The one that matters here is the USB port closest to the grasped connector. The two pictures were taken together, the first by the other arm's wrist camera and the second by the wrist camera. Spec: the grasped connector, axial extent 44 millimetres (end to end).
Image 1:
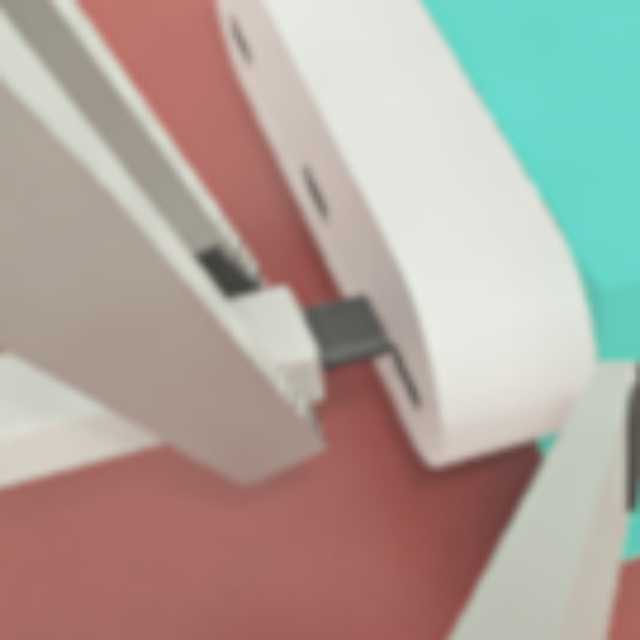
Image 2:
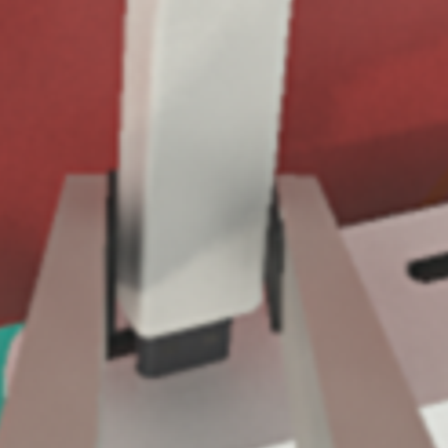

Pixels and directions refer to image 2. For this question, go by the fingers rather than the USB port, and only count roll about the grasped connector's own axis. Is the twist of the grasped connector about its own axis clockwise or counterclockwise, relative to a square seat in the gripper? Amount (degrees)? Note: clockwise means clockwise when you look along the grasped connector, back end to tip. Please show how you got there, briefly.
Across its tip, its midline runs from (137, 374) to (227, 350)
Square in the fingers, that would run from (133, 361) to (231, 363)
So it's rolled about 22° counterclockwise
Final answer: counterclockwise, 22 degrees

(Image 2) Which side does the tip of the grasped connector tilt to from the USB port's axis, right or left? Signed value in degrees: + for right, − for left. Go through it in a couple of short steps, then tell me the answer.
Tip at (182, 362)
30 mm back along its center line: (203, 77)
If it were straight, that would be at (203, 77)
The difference has a component of 0.0 px left
At about 13.17 px/mm, that's 0.0 / 13.17 = 0.0 mm
Its back end leans asin(0.0 / 30) = 0° that way
Final answer: 0

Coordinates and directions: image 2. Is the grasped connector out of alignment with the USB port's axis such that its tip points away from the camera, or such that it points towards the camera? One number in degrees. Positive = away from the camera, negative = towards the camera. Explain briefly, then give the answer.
If it were straight, the grasped connector would be seen about 46° from end-on
It's seen about 46° from end-on
Its back end leans 46 - 46 = 0°
Final answer: 0

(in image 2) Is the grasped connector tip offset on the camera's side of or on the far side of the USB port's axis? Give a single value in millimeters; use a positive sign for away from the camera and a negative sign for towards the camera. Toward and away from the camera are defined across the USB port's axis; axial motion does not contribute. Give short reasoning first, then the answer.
Image 2: tip at (182, 362), USB port at (130, 340)
Image 1: tip at (378, 323), USB port at (405, 377)
Let g be the gap along the axis, d the offset away from image 2's camera, and s the offset to the right in image 2
s ≈ 4.5 mm
In image 2 it looks -1.6 mm out along the axis: 0.72 g + 0.69 d - 0.01 s = -1.6
In image 1 it looks 1.2 mm out along the axis: 0.98 g + 0.17 d + 0.07 s = 1.2
Solving: g = 1.6 mm, d = -3.9 mm
Final answer: -3.9
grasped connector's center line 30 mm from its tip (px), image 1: (49, 408)
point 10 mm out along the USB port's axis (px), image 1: (301, 405)
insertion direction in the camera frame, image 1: [0.89, -0.23, 0.39]
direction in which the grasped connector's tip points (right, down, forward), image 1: [0.89, -0.23, 0.39]
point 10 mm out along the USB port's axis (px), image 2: (135, 252)
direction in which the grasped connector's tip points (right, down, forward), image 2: [-0.05, 0.82, 0.58]
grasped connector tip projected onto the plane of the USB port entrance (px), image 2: (181, 375)
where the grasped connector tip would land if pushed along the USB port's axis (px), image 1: (393, 319)

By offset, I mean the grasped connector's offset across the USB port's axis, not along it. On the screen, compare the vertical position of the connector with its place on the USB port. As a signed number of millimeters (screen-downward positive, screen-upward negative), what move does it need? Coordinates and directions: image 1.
+5.6 mm

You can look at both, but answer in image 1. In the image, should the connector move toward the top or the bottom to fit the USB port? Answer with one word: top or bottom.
bottom

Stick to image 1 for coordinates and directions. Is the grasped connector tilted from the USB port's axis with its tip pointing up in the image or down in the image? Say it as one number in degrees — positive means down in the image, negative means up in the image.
0
